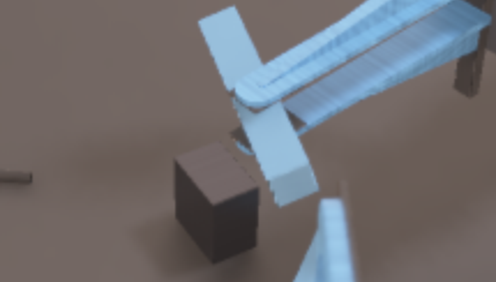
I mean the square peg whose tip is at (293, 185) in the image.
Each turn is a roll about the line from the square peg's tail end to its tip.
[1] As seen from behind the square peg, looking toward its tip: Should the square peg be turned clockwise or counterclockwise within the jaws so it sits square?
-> Counterclockwise

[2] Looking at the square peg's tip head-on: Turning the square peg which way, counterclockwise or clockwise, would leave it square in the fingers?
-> Clockwise

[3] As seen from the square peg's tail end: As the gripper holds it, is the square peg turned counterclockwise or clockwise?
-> Clockwise
